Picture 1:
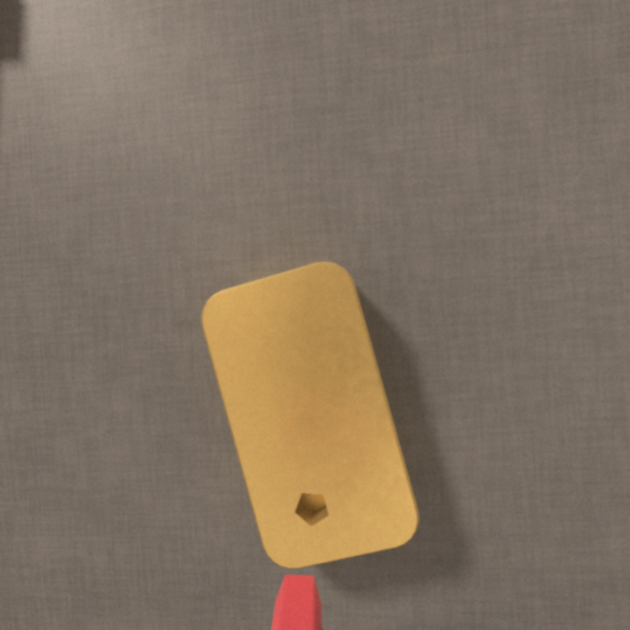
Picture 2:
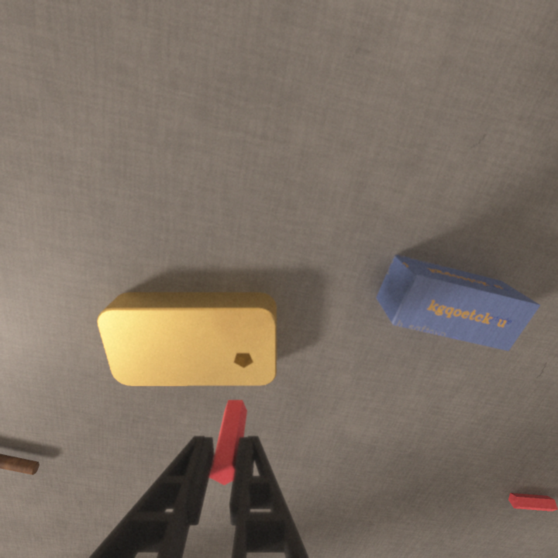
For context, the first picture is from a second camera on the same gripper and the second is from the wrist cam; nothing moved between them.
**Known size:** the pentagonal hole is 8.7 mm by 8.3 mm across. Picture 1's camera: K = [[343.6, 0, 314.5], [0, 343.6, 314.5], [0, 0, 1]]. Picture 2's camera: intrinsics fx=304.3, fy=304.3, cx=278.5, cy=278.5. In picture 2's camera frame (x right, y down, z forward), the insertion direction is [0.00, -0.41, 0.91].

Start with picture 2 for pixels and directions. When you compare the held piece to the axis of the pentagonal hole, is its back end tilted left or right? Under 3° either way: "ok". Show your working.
Tip at x=235, y=407
20 mm back along its center line: x=226, y=457
If it were straight, that would be at x=227, y=461
The difference has a component of 1.3 px left
At about 3.41 px/mm, that's 1.3 / 3.41 = 0.4 mm
Its back end leans asin(0.4 / 20) = 1° that way, so its tip points right
Answer: ok

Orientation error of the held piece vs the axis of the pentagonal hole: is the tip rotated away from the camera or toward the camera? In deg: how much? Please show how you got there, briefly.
Tip at x=235, y=407
20 mm back along its center line: x=226, y=457
If it were straight, that would be at x=227, y=461
The difference has a component of 4.2 px toward the camera
At about 2.26 px/mm, that's 4.2 / 2.26 = 1.9 mm
Its back end leans asin(1.9 / 20) = 5° that way, so its tip points away from the camera
Answer: Away, 5°

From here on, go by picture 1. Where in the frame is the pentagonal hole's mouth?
x=311, y=508

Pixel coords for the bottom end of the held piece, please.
x=298, y=594

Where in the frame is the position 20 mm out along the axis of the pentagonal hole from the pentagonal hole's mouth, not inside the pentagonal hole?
x=301, y=567

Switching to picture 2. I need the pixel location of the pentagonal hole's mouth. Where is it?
x=243, y=359

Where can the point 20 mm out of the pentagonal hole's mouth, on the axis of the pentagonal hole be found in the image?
x=237, y=394

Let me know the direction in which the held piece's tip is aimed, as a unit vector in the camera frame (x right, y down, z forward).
[0.00, -0.32, 0.95]

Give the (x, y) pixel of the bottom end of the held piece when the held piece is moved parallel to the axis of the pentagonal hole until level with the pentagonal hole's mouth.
x=243, y=359

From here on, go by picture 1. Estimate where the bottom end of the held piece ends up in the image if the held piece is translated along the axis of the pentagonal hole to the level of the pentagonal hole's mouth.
x=312, y=508

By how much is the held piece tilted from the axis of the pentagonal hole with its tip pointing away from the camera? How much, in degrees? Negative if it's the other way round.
2

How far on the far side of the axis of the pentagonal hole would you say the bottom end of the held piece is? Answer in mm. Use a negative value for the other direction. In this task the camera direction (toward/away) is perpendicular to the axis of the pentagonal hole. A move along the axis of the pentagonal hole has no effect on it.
-0.1
